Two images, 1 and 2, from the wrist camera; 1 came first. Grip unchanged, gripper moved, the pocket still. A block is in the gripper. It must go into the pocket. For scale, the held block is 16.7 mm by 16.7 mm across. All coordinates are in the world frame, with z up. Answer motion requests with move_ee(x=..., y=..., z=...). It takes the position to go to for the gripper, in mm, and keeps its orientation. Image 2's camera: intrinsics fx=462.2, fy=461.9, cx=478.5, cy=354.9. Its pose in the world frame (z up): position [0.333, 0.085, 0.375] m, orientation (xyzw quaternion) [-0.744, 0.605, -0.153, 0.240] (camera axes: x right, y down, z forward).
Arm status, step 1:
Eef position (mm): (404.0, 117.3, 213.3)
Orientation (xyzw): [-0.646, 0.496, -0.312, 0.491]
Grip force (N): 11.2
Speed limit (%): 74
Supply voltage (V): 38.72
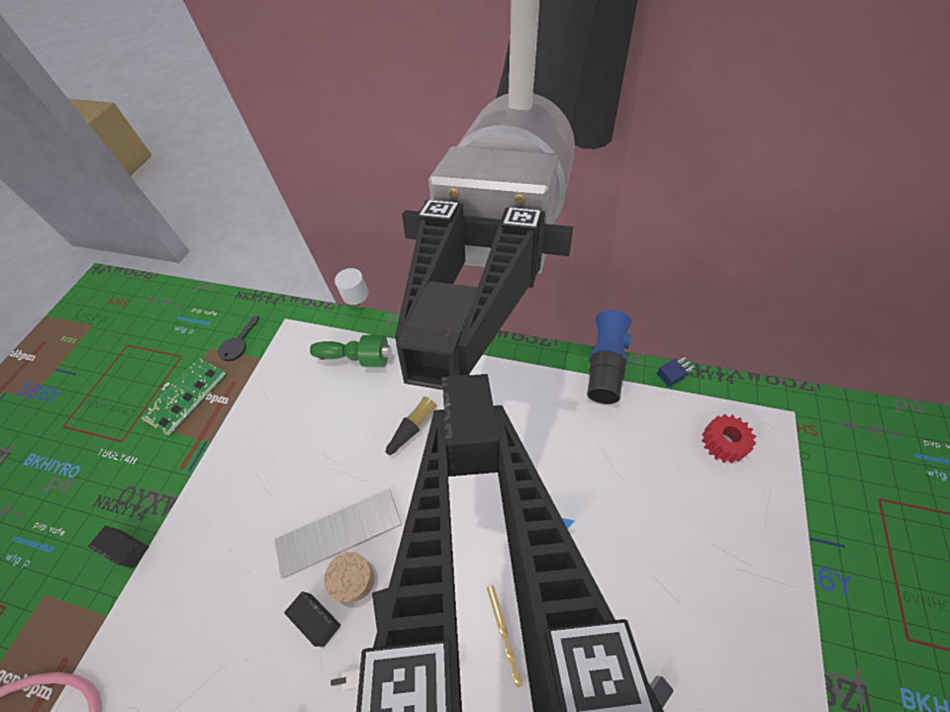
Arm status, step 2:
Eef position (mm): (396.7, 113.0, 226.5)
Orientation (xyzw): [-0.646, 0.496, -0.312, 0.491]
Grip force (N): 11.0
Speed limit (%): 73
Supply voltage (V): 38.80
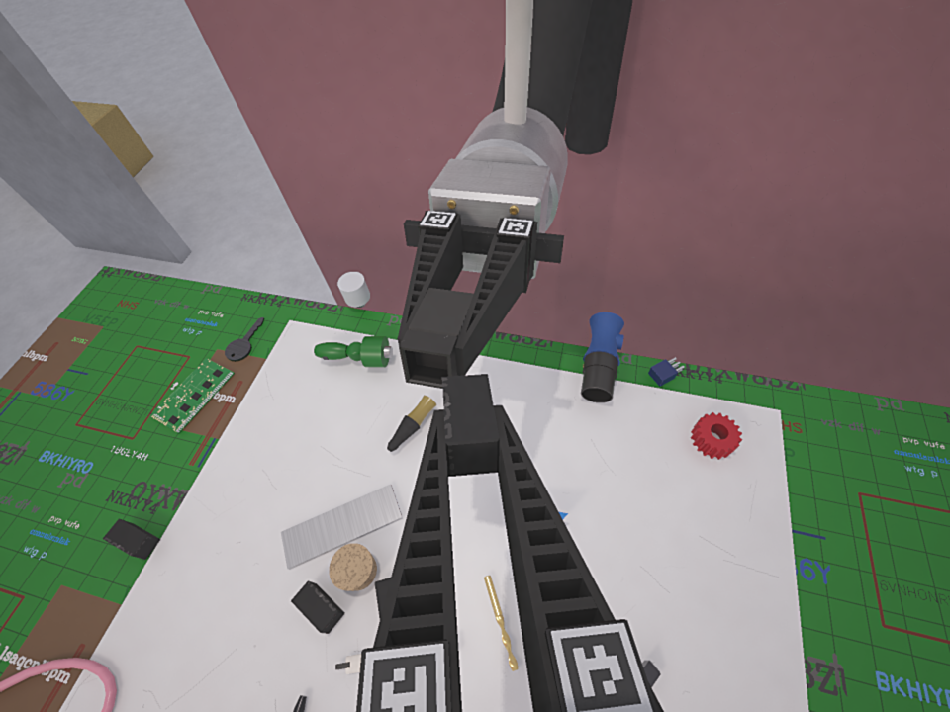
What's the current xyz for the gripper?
(396.7, 113.0, 226.5)

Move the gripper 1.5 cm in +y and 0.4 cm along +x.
move_ee(x=400.7, y=128.0, z=226.5)
